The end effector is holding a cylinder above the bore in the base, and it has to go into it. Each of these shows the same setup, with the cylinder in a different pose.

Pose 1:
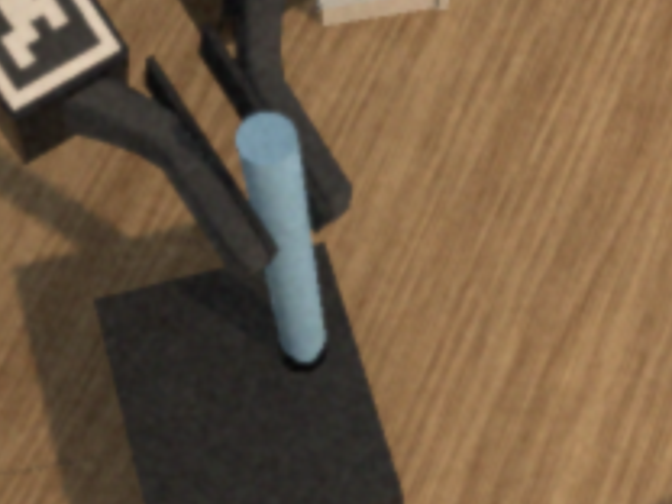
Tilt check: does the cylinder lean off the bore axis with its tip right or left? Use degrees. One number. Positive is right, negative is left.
0
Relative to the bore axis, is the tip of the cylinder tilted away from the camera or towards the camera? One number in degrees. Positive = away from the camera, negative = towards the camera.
0
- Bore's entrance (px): (302, 350)

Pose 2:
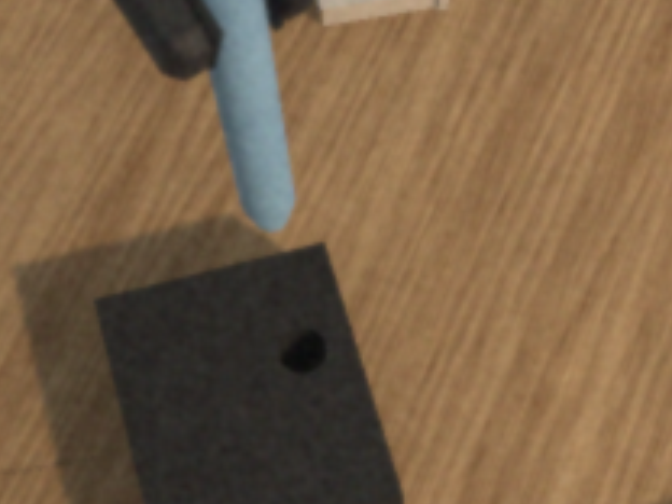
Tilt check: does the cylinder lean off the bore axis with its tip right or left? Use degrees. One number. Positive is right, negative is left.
0
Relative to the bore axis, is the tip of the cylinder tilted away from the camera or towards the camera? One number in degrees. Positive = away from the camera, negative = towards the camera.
0
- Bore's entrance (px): (302, 350)

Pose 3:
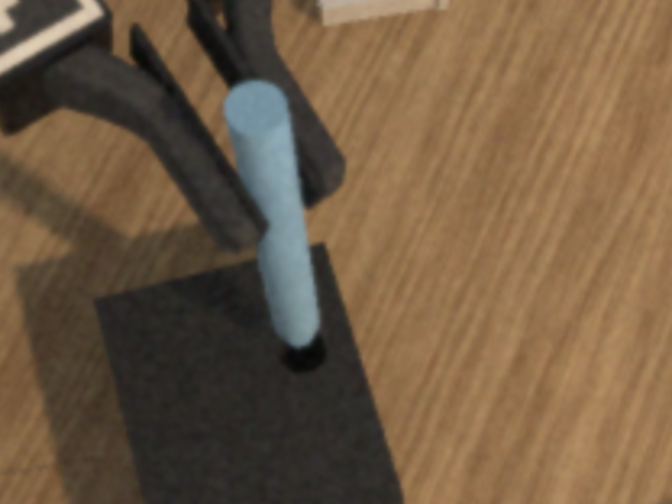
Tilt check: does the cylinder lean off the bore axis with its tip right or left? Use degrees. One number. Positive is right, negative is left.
0
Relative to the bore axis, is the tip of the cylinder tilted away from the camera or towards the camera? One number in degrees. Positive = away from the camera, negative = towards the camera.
0
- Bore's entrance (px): (302, 350)

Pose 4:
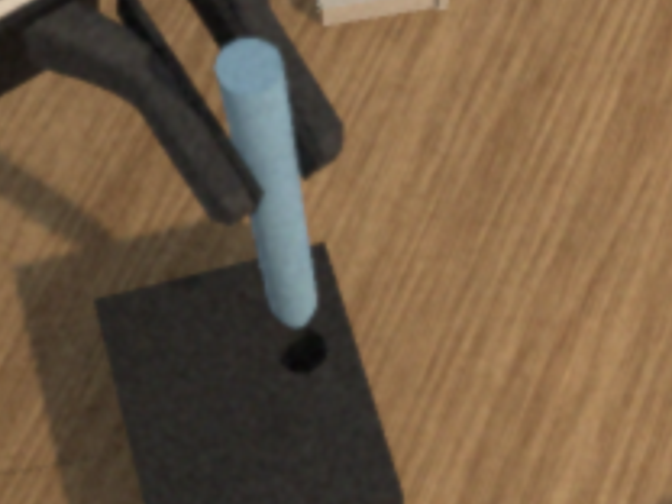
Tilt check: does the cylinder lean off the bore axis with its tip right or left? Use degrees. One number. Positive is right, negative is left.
0
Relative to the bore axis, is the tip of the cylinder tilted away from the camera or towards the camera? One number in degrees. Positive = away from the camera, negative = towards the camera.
0
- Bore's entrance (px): (302, 350)

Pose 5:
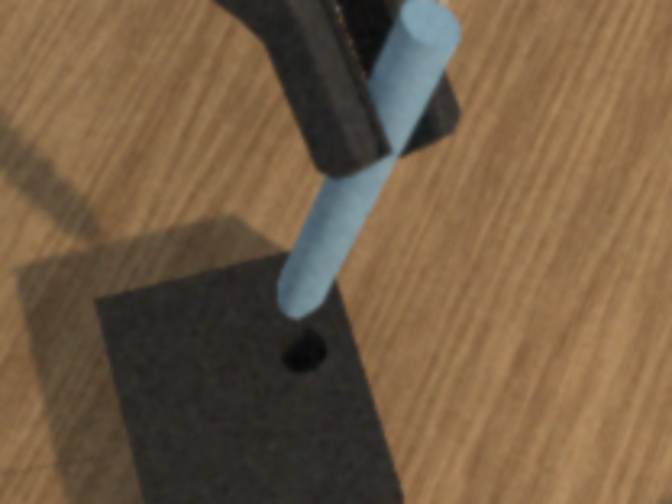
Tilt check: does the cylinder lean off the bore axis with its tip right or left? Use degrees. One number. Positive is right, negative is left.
-22
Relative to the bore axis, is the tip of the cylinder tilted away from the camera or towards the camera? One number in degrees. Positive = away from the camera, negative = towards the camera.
-4
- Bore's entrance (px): (302, 350)

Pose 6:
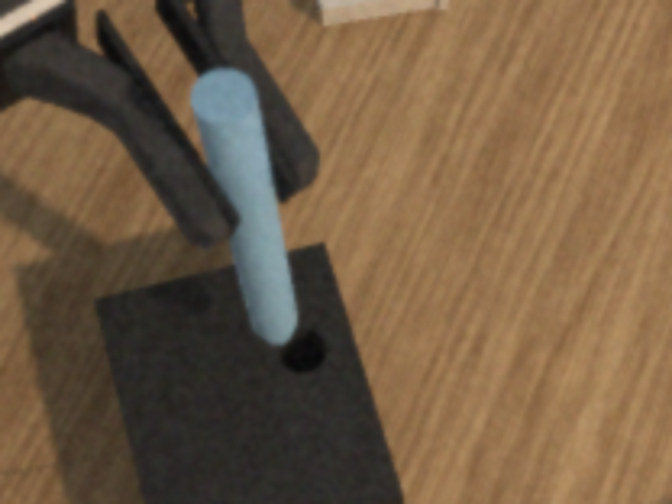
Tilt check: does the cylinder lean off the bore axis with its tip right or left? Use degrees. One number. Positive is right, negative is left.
0
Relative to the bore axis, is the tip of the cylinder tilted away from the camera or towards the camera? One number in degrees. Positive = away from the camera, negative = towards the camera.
0
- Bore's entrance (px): (302, 350)
